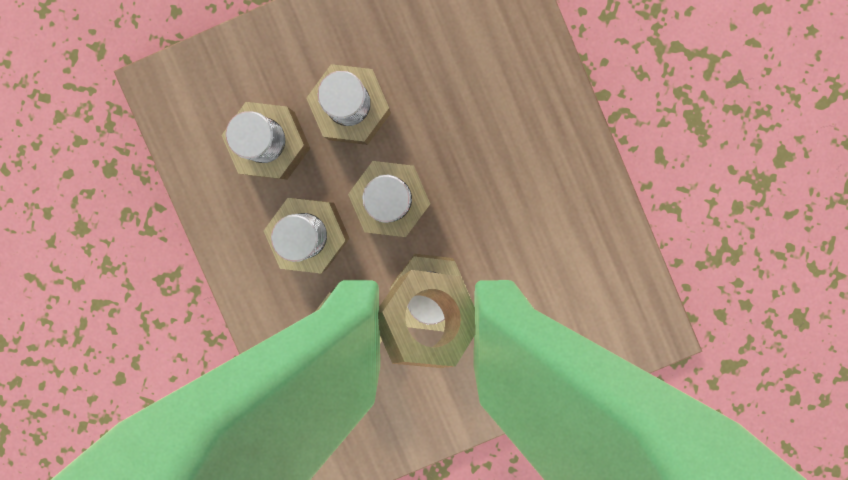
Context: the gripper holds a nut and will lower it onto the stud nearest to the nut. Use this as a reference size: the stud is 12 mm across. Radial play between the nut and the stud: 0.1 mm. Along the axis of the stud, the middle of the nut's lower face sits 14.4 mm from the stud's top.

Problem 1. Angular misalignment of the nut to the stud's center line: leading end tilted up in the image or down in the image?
Down

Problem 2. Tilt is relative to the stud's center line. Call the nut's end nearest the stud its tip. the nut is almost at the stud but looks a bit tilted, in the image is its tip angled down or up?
its tip is angled down.

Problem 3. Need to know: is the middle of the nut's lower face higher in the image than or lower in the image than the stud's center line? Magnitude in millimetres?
Lower, 3 mm

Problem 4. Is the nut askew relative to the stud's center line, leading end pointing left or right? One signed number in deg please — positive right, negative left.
-17.7

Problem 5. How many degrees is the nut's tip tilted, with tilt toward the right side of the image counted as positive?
-17.7°

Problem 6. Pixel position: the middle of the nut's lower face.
(419, 322)

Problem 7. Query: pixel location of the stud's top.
(430, 301)

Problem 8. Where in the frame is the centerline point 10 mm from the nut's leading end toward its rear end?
(433, 317)

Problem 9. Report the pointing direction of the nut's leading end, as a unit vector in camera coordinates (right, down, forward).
[-0.29, 0.23, 0.93]

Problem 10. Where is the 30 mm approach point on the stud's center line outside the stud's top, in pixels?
(431, 324)

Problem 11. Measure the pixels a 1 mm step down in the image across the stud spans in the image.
4.0

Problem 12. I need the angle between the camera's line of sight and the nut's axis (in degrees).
18.0°

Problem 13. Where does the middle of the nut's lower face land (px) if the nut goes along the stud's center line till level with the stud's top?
(419, 311)
